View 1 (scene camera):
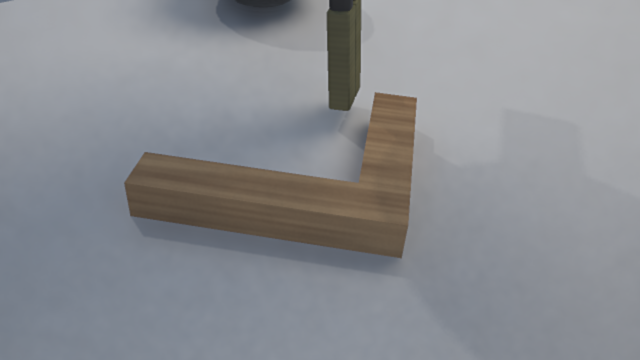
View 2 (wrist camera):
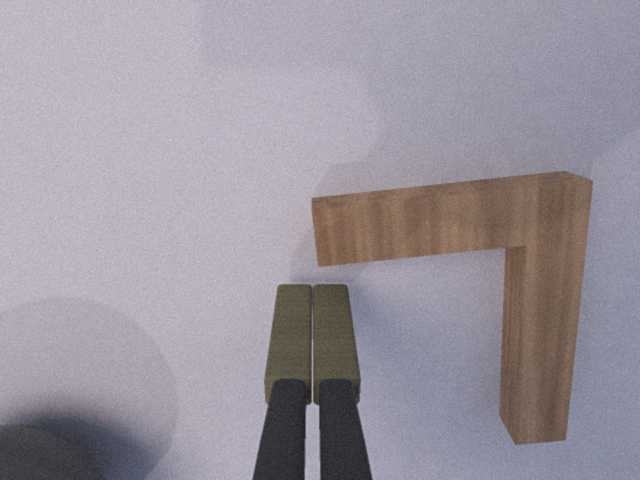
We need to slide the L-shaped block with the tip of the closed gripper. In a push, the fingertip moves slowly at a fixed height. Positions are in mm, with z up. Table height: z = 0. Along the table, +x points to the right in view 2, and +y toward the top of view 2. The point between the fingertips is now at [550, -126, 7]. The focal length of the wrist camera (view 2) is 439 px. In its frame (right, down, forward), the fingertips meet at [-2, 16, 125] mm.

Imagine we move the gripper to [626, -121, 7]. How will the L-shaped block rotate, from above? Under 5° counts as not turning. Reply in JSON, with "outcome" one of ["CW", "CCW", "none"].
{"outcome": "none"}

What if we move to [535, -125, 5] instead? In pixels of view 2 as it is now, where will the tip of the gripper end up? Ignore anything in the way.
[259, 288]
